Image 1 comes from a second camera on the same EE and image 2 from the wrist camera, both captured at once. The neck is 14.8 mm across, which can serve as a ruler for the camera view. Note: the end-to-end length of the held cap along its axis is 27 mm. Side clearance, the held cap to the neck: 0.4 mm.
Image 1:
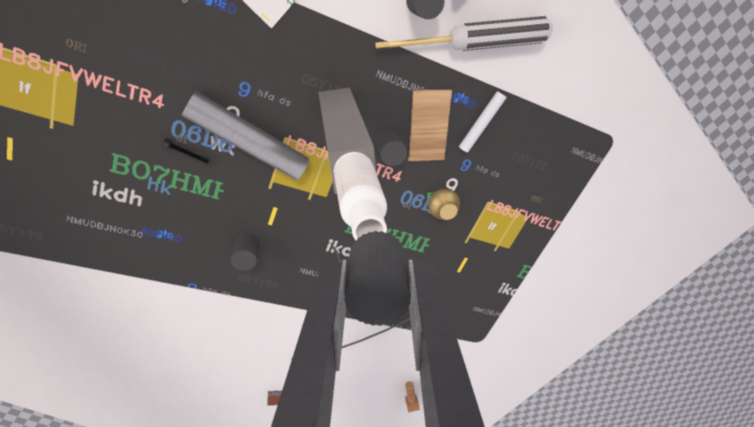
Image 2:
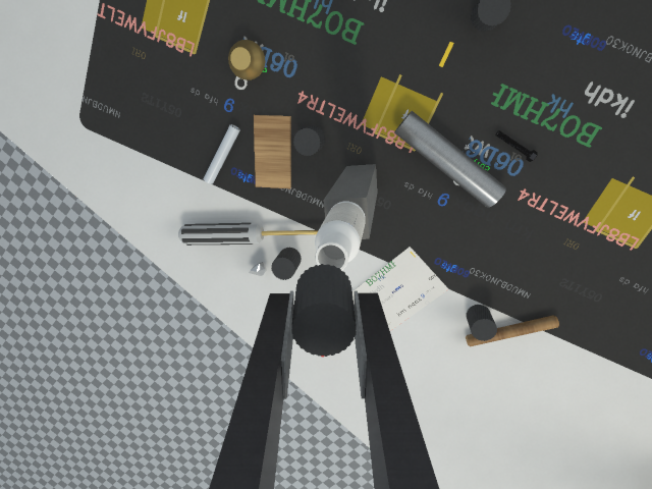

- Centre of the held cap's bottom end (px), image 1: [377, 256]
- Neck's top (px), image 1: [369, 231]
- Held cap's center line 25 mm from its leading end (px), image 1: [377, 295]
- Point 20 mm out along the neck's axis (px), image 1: [377, 258]
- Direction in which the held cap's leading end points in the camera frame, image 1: [-0.01, -0.41, 0.91]
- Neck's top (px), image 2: [331, 258]
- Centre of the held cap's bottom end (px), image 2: [323, 288]
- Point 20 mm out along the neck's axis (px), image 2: [324, 276]
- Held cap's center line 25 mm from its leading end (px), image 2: [324, 326]
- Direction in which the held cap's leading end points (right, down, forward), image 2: [-0.01, -0.41, 0.91]
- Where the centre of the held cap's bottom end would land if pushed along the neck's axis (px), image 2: [332, 266]
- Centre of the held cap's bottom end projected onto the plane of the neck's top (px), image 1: [368, 223]

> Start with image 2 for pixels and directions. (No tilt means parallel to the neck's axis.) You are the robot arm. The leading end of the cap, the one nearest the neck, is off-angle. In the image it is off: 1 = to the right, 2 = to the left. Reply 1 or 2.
2

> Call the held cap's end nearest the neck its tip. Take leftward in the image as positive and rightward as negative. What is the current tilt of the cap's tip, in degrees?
10°

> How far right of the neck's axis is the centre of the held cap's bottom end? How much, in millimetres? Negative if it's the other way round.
1.6

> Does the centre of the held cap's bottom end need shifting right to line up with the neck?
No

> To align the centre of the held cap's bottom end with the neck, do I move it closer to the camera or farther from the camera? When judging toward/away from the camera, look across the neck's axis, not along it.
Closer

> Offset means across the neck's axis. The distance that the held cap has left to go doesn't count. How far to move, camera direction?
3.3 mm toward the camera.

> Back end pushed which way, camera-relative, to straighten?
Toward the camera.

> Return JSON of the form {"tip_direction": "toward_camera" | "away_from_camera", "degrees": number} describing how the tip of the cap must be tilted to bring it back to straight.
{"tip_direction": "away_from_camera", "degrees": 2}
